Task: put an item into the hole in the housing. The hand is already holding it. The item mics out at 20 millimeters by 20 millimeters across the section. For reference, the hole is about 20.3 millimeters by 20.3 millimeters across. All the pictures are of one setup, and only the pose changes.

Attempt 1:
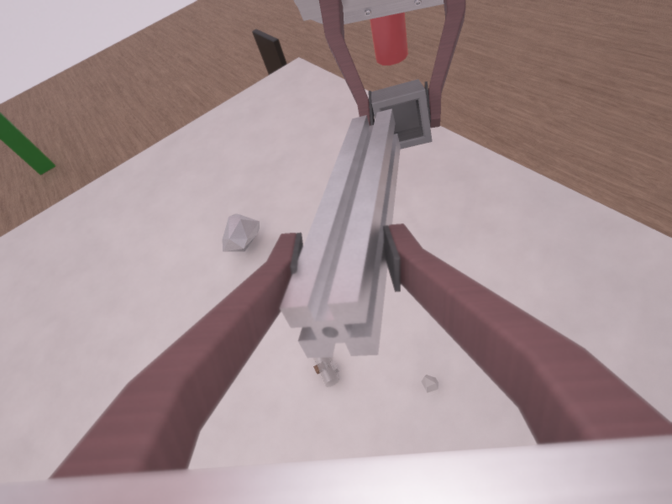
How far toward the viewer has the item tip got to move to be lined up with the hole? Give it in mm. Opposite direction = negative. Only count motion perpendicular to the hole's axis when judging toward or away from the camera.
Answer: -5.6
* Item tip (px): (376, 133)
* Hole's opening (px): (402, 123)
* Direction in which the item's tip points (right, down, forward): [0.17, -0.63, 0.76]

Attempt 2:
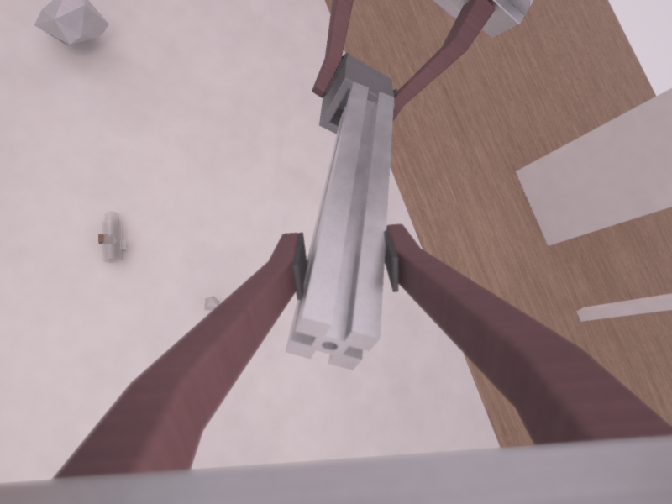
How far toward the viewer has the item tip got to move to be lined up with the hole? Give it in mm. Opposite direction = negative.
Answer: -9.7
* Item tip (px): (366, 108)
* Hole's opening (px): (356, 116)
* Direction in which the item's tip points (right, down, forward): [0.13, -0.74, 0.67]
